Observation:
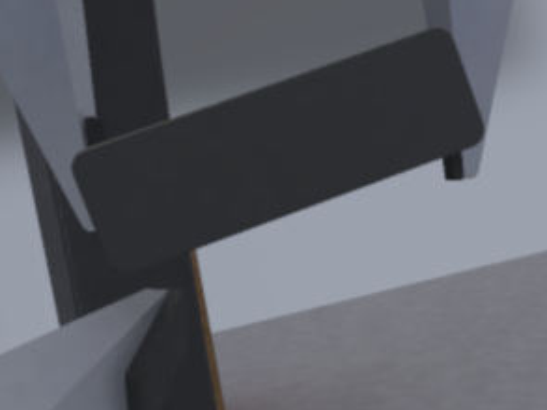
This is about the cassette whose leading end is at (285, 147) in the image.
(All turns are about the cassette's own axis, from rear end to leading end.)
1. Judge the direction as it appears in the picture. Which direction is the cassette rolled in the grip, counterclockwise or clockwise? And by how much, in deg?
Counterclockwise, 12 degrees

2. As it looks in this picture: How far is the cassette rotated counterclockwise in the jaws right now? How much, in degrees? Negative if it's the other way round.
+12

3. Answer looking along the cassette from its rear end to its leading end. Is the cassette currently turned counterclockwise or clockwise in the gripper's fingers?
Clockwise
